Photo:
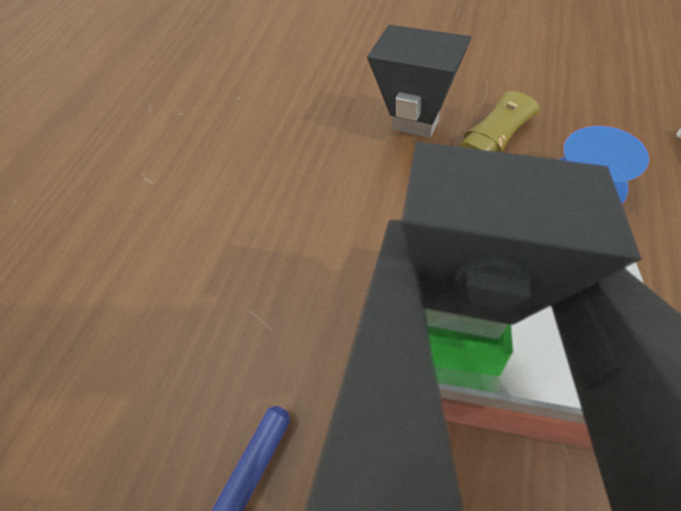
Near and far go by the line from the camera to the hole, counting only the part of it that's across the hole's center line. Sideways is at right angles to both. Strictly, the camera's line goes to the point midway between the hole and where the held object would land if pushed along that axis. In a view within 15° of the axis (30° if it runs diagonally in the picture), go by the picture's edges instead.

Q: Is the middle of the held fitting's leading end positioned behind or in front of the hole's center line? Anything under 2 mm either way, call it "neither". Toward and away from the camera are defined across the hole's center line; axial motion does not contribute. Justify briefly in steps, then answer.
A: Tip at (456, 312), hole at (456, 315)
Gap along the axis ≈ 1.1 mm
Pushed straight in, it lands at (456, 314)
Its miss has a component of 0.3 px away from the viewer
Scale that way ≈ 3.34 px/mm
Offset = 0.3 / 3.34 = 0.1 mm
So: neither
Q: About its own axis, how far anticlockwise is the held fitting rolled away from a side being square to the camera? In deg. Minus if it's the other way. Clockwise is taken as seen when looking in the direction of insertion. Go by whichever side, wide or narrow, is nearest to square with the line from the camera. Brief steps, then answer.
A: Across its tip, its midline runs from (420, 305) to (494, 319)
Square to the camera, that would run from (423, 296) to (492, 329)
So it's rolled about 18° anticlockwise
So: 18
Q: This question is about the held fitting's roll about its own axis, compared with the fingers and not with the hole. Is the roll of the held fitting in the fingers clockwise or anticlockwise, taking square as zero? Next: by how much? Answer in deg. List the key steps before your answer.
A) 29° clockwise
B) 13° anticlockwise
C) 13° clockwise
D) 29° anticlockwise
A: Across its tip, its midline runs from (420, 305) to (494, 319)
Square in the fingers, that would run from (420, 312) to (493, 312)
So it's rolled about 13° clockwise
So: C
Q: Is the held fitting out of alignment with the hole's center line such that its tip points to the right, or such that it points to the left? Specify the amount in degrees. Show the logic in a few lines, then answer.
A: Tip at (456, 312)
30 mm back along its center line: (495, 227)
If it were straight, that would be at (480, 222)
The difference has a component of 16.4 px to the right
At about 5.76 px/mm, that's 16.4 / 5.76 = 2.8 mm
Its back end leans asin(2.8 / 30) = 5° that way, so its tip points to the left
So: left, 5°
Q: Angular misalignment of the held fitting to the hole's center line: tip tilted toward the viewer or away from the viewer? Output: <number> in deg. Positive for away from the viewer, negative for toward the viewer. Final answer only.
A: 1
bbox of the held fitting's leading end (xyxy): [418, 288, 495, 338]
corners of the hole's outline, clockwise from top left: (418, 291), (497, 301), (499, 342), (413, 329)
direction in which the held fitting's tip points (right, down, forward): [0.00, 0.64, 0.77]
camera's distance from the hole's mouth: 9.8 cm
